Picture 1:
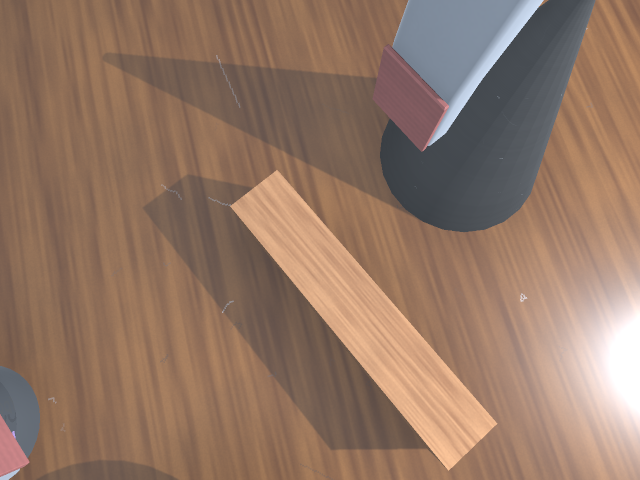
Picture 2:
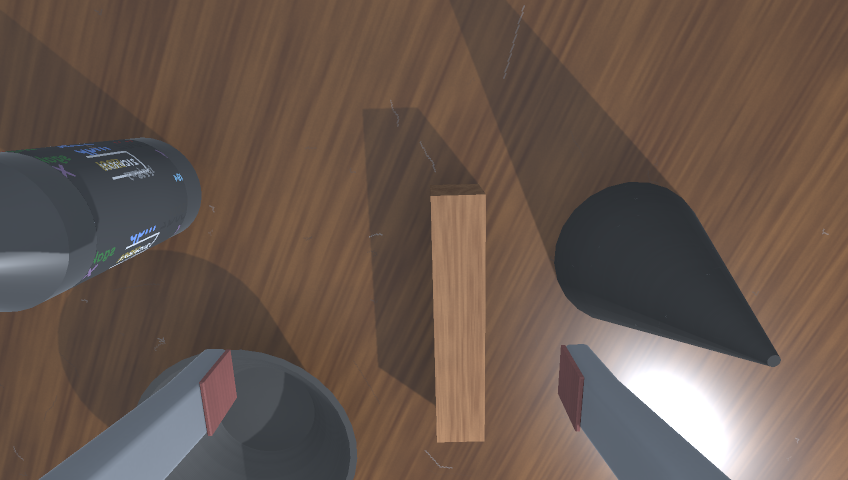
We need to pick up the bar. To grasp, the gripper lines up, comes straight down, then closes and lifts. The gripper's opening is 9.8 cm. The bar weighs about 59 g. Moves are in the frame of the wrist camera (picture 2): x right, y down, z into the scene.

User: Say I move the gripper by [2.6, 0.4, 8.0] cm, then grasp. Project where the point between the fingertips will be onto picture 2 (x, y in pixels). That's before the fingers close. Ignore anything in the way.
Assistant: [462, 333]

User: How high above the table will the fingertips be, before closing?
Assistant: 3.6 cm

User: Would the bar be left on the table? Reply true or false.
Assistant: true
